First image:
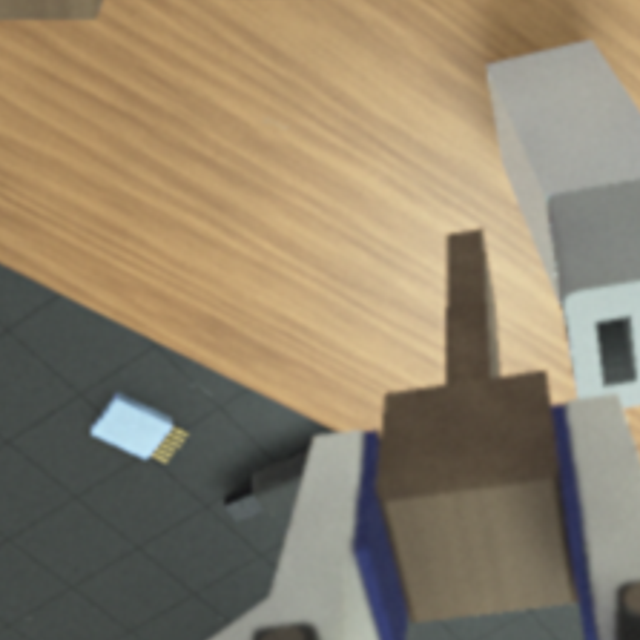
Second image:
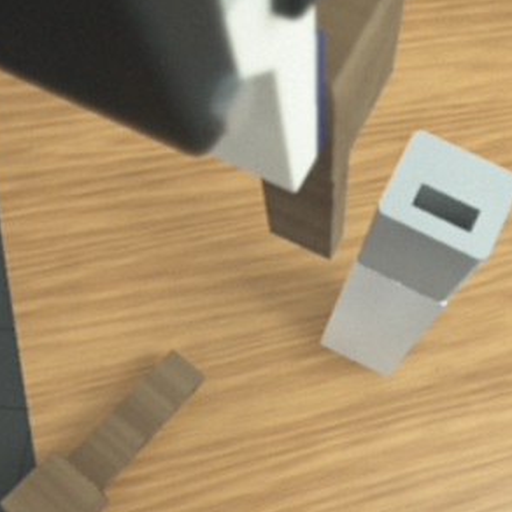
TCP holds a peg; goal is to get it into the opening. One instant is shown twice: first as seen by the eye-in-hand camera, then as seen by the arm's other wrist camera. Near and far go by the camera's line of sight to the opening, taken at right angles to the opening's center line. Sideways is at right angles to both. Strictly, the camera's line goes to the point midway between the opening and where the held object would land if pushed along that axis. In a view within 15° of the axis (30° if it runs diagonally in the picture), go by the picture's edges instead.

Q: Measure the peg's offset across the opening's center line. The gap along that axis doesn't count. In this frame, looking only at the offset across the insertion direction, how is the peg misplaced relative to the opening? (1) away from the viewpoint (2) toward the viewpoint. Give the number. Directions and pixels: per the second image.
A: 2
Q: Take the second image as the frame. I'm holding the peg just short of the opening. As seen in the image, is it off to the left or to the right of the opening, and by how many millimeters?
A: To the left, 29.0 mm
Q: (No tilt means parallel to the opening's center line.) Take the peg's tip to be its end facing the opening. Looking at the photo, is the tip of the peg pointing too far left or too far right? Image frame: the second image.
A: It's pointing too far right.
